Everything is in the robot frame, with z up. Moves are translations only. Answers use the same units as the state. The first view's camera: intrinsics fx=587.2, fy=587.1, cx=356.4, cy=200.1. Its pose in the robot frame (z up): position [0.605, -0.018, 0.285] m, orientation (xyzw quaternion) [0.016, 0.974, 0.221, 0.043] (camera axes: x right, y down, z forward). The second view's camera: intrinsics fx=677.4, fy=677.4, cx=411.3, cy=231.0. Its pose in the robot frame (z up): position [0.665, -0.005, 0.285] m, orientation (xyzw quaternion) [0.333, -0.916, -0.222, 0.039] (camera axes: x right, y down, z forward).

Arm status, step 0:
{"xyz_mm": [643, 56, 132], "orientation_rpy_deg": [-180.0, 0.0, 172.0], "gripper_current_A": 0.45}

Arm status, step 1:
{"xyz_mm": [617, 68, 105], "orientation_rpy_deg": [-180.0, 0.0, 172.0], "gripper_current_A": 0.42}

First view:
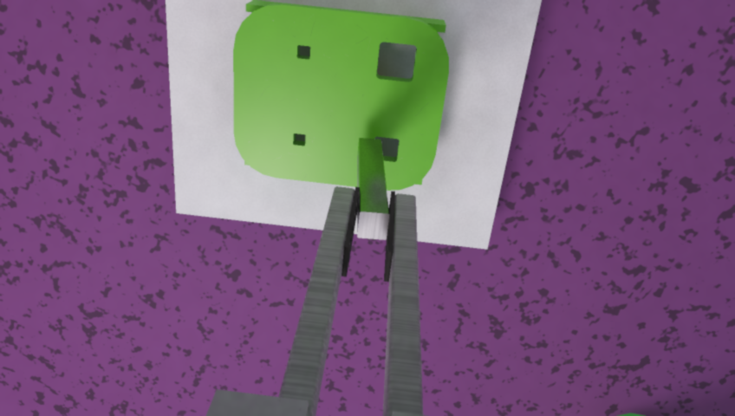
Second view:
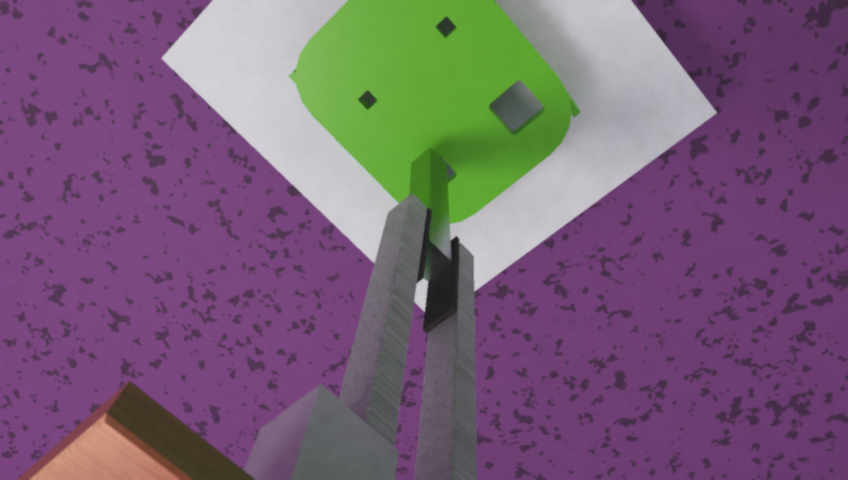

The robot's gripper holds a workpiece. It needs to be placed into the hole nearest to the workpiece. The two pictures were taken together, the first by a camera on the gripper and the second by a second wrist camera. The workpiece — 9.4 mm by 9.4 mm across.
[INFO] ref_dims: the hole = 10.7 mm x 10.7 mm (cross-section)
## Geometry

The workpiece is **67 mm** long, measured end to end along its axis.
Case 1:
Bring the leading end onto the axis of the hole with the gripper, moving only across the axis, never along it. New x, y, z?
[610, 71, 105]
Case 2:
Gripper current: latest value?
0.42 A
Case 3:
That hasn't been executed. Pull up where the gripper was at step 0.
[643, 56, 132]
